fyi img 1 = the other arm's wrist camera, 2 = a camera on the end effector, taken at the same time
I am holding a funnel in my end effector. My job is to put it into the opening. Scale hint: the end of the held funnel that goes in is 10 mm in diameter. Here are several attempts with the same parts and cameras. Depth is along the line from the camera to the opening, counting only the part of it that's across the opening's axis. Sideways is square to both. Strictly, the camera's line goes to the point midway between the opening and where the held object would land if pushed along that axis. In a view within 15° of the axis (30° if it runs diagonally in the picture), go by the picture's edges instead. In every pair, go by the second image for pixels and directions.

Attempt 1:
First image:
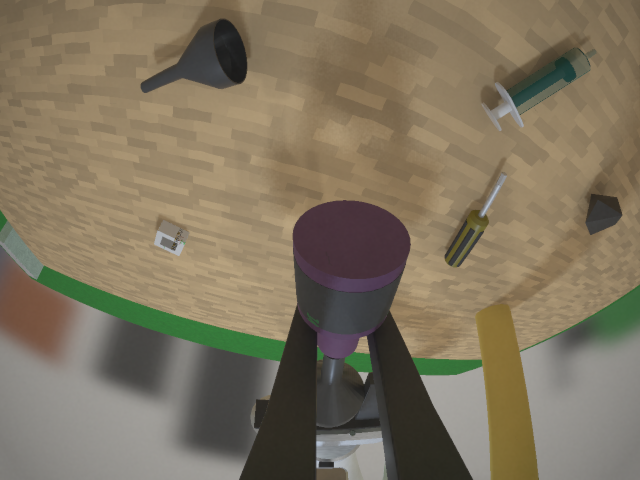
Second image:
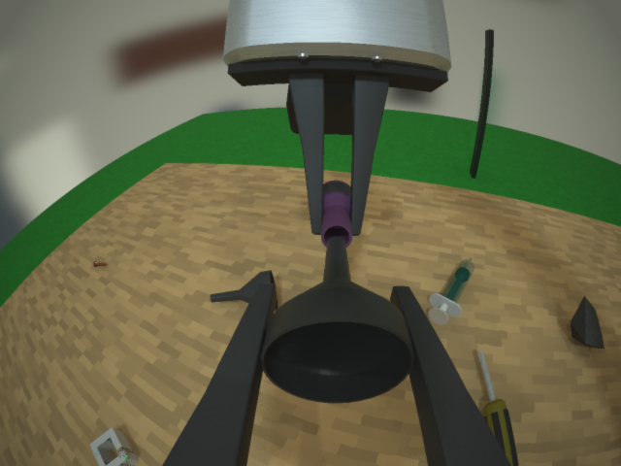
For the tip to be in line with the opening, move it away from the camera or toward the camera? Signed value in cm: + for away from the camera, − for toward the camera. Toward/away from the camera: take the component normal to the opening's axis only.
0.05

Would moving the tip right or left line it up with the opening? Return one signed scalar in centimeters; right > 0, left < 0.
0.03
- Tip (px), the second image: (336, 244)
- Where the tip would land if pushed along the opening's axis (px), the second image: (336, 236)

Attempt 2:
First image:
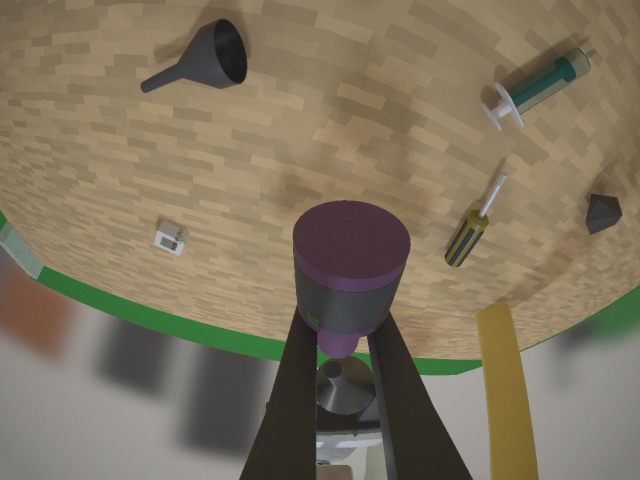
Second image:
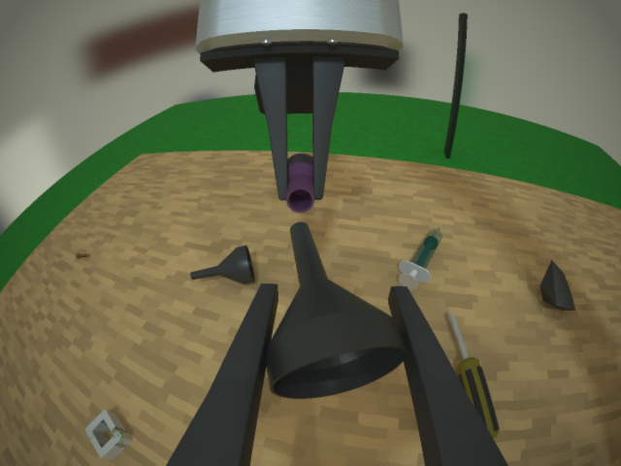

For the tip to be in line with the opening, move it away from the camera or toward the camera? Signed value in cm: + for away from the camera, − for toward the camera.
-0.03

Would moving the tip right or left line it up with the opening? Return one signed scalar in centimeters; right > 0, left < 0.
0.00
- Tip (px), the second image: (299, 229)
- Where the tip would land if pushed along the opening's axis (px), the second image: (300, 200)

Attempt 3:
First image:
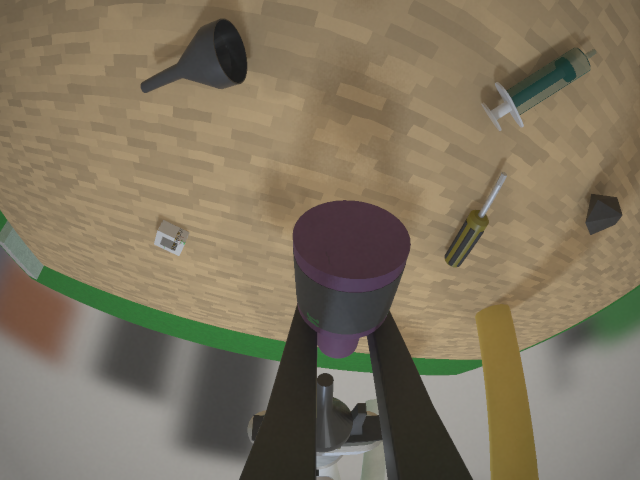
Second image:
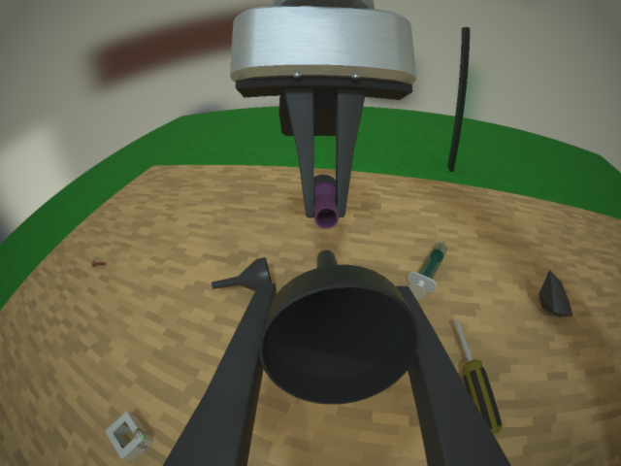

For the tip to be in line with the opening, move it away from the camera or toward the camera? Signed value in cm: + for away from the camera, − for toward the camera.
0.04

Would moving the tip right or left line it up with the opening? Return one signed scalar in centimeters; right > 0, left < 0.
0.27
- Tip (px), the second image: (326, 258)
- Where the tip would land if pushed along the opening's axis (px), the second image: (322, 217)

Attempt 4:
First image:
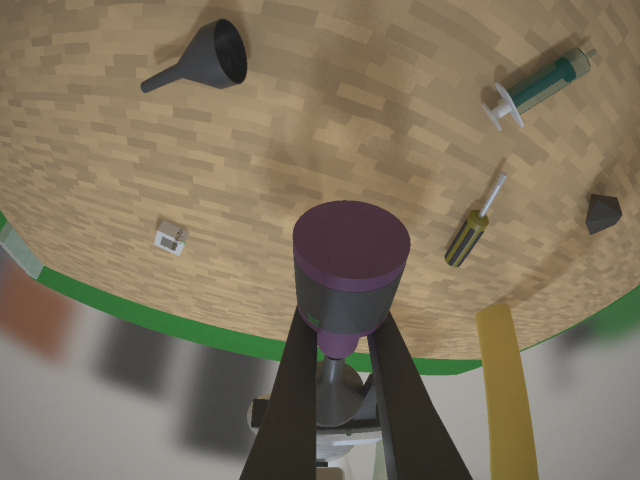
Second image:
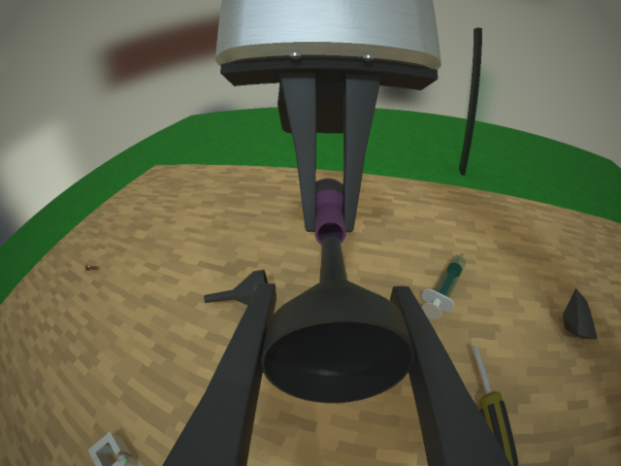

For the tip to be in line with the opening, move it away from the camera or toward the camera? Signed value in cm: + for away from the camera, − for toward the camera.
0.00

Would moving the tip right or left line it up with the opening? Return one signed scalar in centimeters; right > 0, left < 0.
0.00
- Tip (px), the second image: (331, 244)
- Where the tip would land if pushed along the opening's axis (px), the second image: (330, 234)

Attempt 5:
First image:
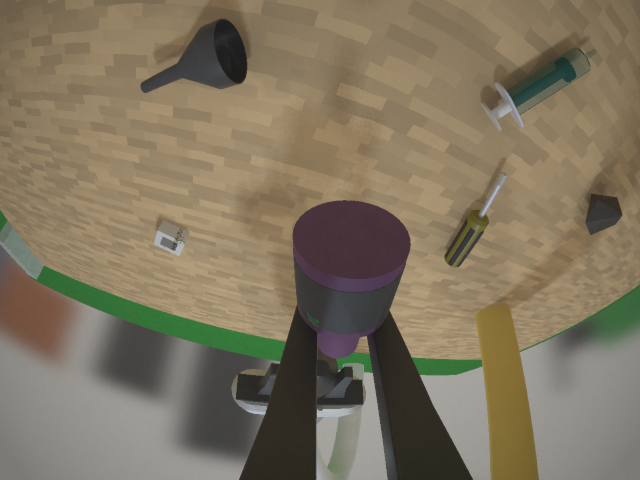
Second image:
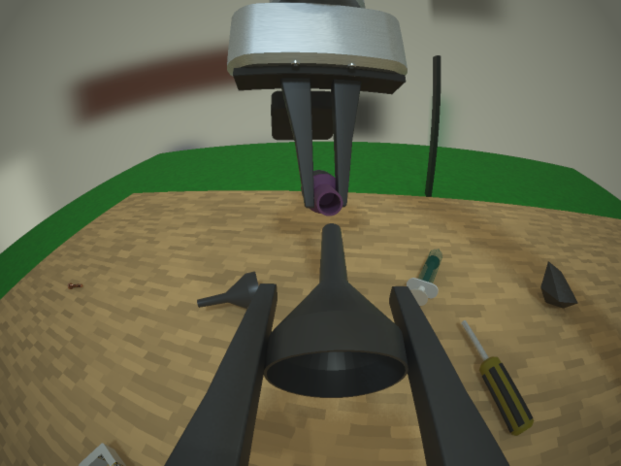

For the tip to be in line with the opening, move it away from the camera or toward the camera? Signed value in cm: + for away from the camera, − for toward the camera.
-0.02

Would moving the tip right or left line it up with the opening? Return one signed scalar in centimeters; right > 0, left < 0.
0.60
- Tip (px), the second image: (331, 230)
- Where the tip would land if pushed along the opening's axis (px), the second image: (320, 209)
